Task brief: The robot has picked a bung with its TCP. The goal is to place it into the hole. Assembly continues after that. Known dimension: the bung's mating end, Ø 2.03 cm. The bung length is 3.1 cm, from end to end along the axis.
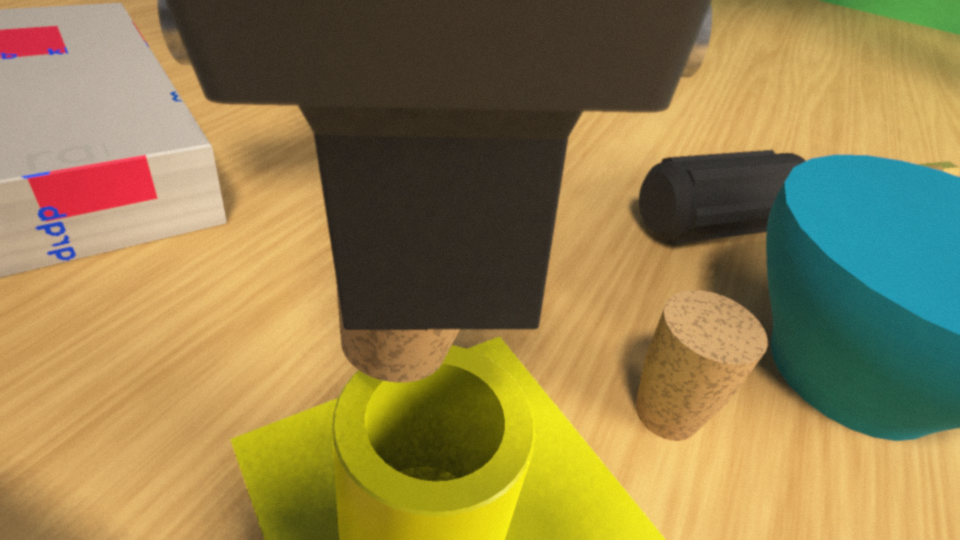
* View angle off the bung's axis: 48 degrees
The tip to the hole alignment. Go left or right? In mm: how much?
7.0 mm right
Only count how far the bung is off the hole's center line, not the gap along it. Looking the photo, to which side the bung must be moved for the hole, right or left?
Right
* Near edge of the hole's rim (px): (433, 481)
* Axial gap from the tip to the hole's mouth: 8.6 mm
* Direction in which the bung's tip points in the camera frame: [-0.23, 0.81, 0.54]
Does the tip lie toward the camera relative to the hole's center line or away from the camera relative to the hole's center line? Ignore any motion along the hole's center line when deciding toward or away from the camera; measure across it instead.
Away
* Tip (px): (394, 344)
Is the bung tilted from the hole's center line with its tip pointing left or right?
Left
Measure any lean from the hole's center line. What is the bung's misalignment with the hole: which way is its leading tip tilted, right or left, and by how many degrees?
Left, 7 degrees
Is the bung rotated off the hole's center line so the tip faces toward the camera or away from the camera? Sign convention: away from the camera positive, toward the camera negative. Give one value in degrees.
-6
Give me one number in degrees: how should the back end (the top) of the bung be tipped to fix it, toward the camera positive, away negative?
+6°
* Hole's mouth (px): (436, 416)
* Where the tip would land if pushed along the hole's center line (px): (392, 381)
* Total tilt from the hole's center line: 9 degrees
